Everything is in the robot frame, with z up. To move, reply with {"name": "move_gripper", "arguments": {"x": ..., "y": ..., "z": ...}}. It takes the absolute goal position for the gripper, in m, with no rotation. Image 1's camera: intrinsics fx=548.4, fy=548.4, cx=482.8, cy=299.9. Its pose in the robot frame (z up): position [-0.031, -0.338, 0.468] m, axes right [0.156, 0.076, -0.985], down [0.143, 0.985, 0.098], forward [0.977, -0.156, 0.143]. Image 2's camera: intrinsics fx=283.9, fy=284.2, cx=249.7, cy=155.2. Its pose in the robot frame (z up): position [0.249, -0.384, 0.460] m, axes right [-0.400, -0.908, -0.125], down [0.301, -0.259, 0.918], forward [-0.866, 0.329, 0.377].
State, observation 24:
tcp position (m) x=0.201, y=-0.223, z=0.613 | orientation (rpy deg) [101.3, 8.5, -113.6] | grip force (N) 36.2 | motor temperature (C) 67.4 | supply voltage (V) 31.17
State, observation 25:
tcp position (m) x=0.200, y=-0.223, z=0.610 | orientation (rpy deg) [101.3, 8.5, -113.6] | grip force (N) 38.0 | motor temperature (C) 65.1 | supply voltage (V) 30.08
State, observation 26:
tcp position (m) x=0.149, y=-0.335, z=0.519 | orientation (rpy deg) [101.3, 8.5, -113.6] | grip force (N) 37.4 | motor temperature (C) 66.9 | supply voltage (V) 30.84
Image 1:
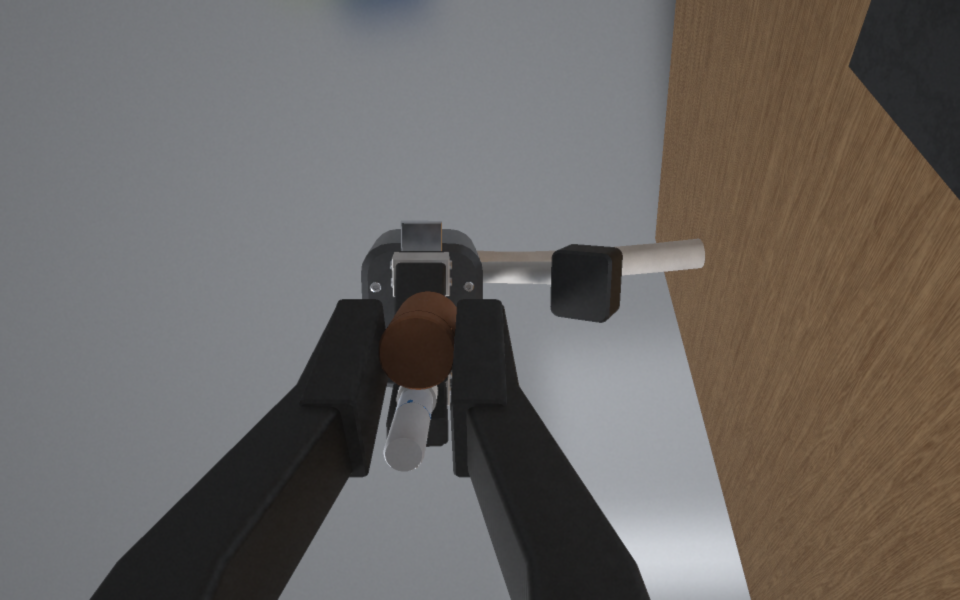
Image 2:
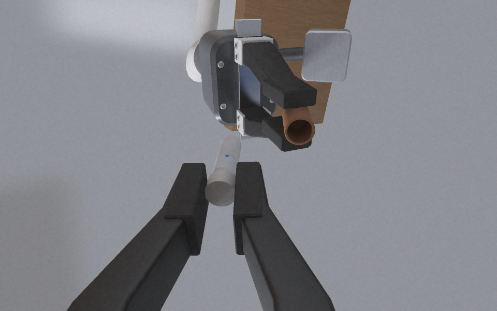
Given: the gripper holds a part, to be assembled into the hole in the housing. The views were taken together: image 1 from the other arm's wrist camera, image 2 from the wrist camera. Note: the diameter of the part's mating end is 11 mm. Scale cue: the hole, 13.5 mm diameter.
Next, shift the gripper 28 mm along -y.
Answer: {"name": "move_gripper", "arguments": {"x": 0.149, "y": -0.363, "z": 0.519}}
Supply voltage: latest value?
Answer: 30.84 V
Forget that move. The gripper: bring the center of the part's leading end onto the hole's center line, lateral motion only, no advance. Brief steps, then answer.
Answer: Now at x=0.149, y=-0.335, z=0.519
Move by x=-0.012, y=-0.034, z=-0.012
x: 0.149 - 0.012 = 0.137
y: -0.335 - 0.034 = -0.369
z: 0.519 - 0.012 = 0.507
Answer: {"name": "move_gripper", "arguments": {"x": 0.137, "y": -0.369, "z": 0.507}}
